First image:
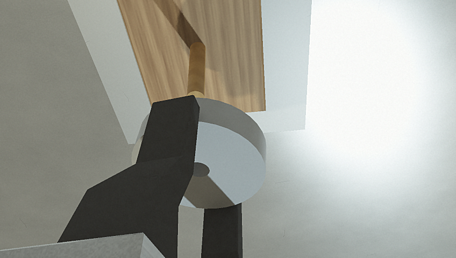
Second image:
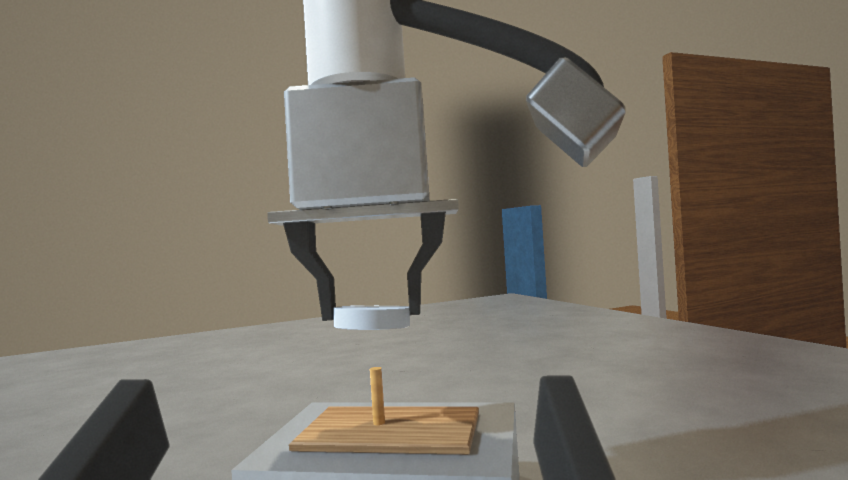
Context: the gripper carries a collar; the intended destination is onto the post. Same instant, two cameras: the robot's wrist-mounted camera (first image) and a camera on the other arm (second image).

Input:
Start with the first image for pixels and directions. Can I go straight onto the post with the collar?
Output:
Not yet. Swing the collar's rear end 6° right, pivoting on its leading end. Move the collar 3 mm left and 1 mm away from the camera. Then guide it straight on.
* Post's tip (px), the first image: [195, 97]
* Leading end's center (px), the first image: [202, 145]
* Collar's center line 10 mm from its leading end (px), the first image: [198, 169]
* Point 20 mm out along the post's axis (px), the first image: [193, 139]
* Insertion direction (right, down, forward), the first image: [-0.02, -0.73, 0.68]
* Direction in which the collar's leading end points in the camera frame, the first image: [0.09, -0.70, 0.71]
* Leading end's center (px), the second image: [372, 326]
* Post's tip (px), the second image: [375, 368]
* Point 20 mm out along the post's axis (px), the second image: [373, 331]
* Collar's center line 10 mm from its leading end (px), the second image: [372, 307]
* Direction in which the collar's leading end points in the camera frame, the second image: [0.00, 1.00, -0.08]
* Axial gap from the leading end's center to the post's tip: 24 mm
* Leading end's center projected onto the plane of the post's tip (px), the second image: [375, 370]
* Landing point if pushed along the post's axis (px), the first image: [203, 95]
